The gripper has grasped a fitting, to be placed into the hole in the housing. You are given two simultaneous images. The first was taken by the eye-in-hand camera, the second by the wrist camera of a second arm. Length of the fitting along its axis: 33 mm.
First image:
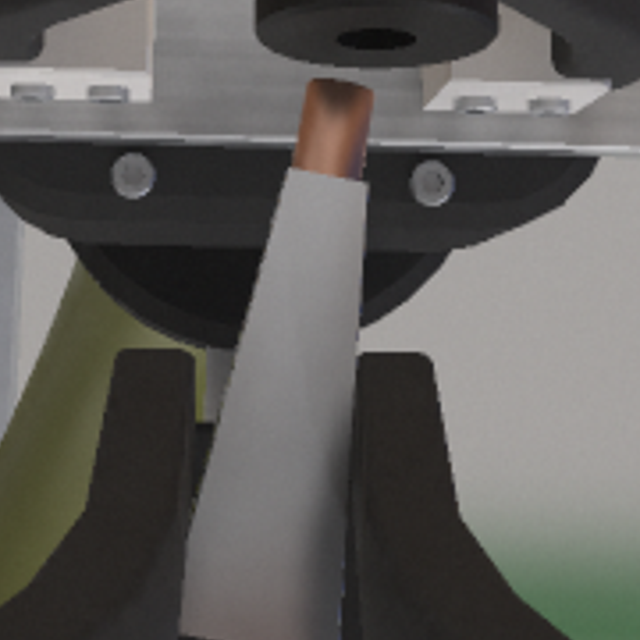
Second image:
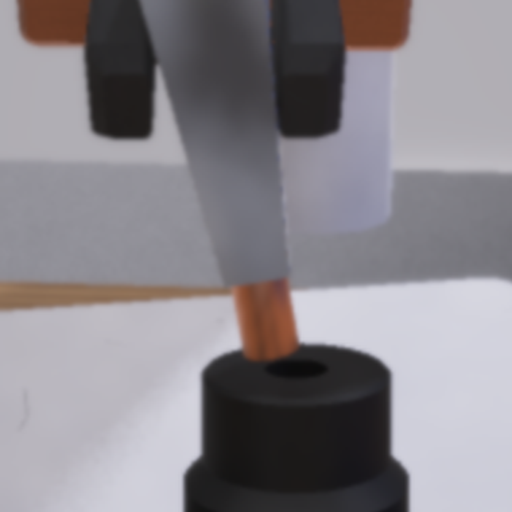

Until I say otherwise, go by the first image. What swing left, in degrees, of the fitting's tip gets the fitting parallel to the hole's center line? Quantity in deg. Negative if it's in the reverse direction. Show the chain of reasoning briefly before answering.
Tip at x=341, y=88
30 mm back along its center line: x=255, y=578
If it were straight, that would be at x=342, y=588
The difference has a component of 86.8 px left
At about 17.04 px/mm, that's 86.8 / 17.04 = 5.1 mm
Its back end leans asin(5.1 / 30) = 10° that way, so its tip points right
Answer: 10

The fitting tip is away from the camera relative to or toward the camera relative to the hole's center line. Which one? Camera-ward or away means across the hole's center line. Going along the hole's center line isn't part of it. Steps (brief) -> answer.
The first image: tip at x=341, y=88, hole at x=376, y=39
The second image: tip at x=271, y=351, hole at x=296, y=368
Let g be the gap along the axis, d the offset away from the first image's camera, and s the offset to the right in the first image
s ≈ -2.3 mm
In the first image it looks 3.1 mm out along the axis: 0.96 g + 0.27 d = 3.1
In the second image it looks 1.3 mm out along the axis: 0.95 g - 0.3 d + 0.03 s = 1.3
Solving: g = 2.4 mm, d = 3.0 mm
Answer: Away

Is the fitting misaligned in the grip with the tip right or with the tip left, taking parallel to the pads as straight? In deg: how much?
Right, 10°
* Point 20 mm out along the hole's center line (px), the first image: x=379, y=365
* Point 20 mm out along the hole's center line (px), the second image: x=296, y=122
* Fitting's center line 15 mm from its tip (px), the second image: x=238, y=163
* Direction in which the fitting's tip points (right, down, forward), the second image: [0.17, 0.98, 0.14]
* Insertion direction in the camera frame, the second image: [0.00, 0.99, 0.12]
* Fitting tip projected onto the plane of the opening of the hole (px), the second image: x=271, y=381
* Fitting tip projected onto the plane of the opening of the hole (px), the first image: x=341, y=51
